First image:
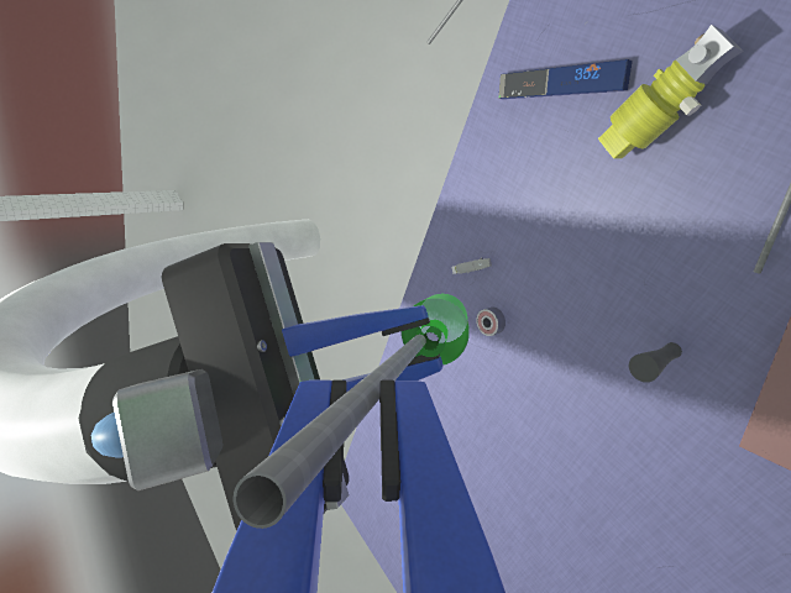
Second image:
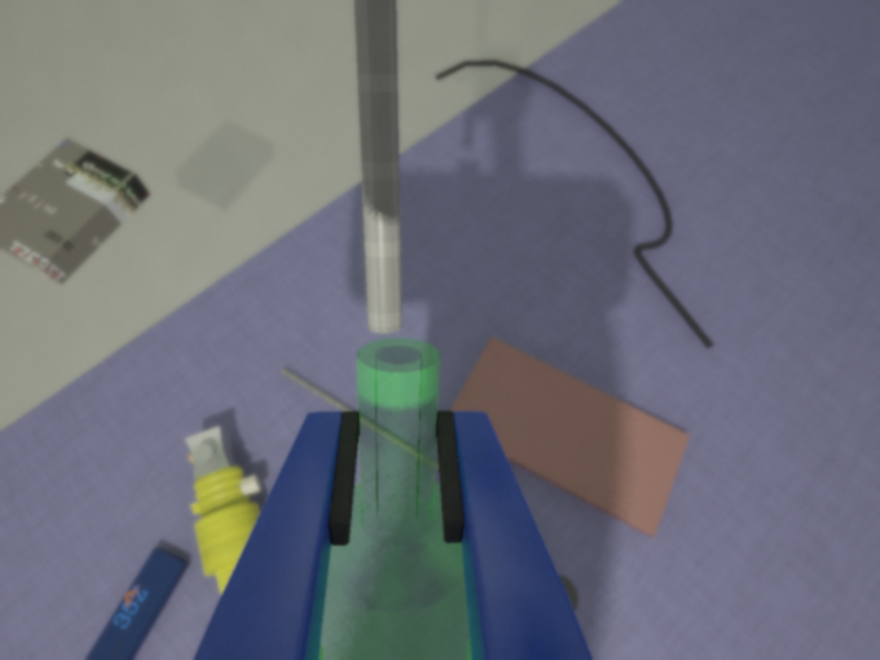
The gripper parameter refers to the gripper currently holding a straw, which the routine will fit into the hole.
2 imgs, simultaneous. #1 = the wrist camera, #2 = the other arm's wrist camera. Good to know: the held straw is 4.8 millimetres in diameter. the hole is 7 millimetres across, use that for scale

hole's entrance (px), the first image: (429, 341)
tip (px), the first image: (419, 340)
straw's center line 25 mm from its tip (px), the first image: (412, 348)
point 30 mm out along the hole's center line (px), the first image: (423, 352)
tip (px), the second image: (385, 326)
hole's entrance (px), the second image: (398, 354)
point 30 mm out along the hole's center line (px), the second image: (400, 139)
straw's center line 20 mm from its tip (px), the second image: (380, 177)
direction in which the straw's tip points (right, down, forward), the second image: [-0.01, 0.92, 0.38]
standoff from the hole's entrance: 5.6 mm
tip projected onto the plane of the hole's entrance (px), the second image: (385, 362)
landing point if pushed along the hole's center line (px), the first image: (420, 339)

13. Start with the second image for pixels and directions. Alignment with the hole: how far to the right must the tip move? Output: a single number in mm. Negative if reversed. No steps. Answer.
1.9

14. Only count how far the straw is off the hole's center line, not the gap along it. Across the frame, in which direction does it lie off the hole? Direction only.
left
